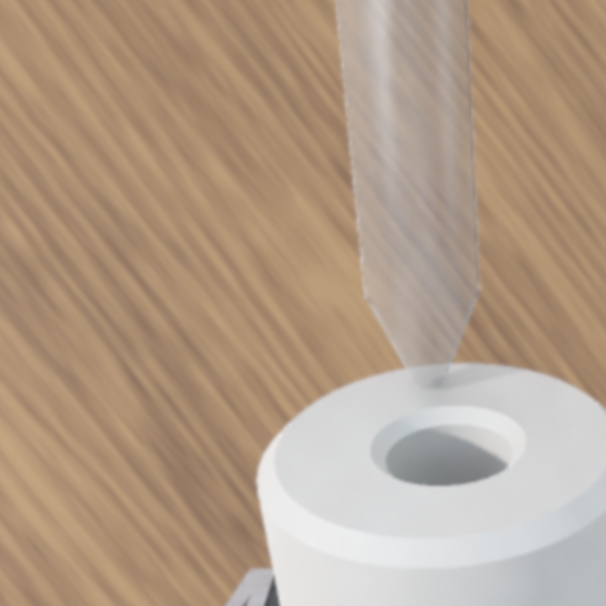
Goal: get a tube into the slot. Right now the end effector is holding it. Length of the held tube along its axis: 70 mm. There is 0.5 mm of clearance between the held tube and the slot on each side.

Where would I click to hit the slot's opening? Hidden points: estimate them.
(448, 444)
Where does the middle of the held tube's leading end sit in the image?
(429, 383)
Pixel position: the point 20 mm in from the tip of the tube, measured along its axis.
(416, 204)
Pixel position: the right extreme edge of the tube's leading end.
(442, 382)
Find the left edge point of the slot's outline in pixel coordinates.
(384, 449)
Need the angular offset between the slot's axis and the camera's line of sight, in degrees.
59
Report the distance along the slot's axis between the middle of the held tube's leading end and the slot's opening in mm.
0.6 mm
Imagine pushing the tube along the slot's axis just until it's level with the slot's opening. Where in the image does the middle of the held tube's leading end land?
(429, 387)
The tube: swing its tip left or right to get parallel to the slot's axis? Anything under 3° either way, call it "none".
none
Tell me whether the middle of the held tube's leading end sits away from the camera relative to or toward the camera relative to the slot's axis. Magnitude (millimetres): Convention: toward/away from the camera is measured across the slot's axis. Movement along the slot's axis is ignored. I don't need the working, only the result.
12.4 mm away
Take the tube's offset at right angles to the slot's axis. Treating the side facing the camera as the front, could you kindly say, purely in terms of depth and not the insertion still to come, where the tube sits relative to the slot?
Behind it
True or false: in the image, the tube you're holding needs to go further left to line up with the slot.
False
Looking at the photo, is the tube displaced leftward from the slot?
Yes
